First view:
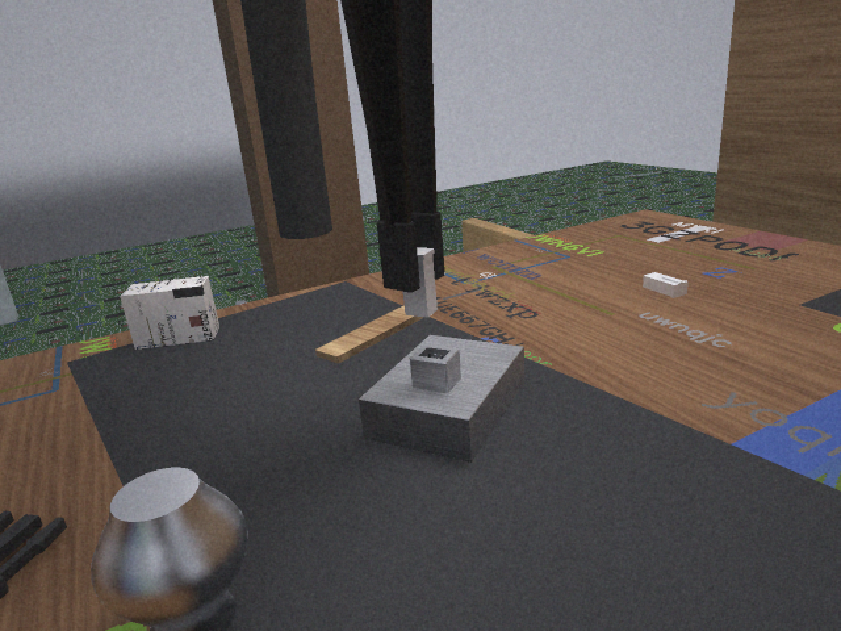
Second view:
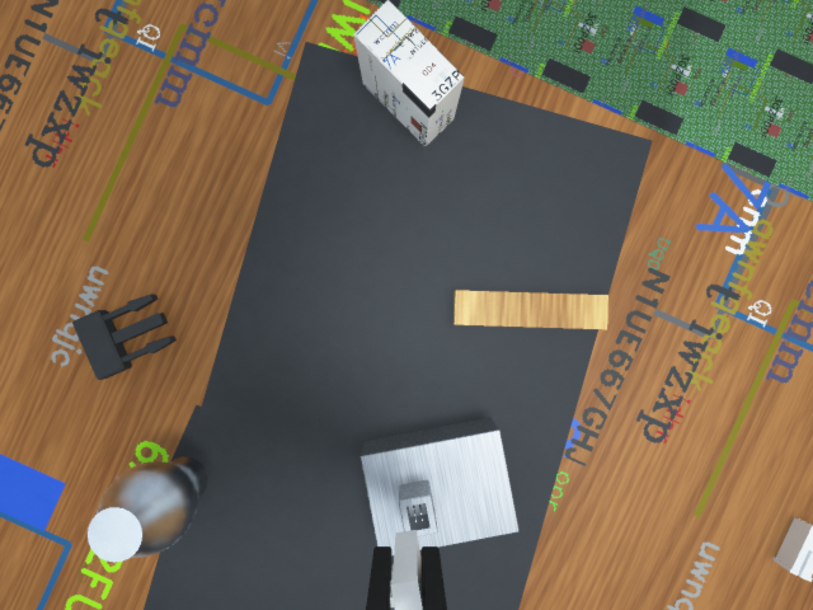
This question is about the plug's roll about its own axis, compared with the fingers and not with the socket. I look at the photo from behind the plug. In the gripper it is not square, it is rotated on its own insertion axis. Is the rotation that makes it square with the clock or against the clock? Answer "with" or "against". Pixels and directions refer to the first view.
with
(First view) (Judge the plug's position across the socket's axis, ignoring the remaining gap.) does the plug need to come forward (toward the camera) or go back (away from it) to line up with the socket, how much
back, 2.7 mm
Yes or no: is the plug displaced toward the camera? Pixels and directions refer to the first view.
Yes
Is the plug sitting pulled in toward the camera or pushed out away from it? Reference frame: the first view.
Pulled in toward the camera, 2.7 mm.
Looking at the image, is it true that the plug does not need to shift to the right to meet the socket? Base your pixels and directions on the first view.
No
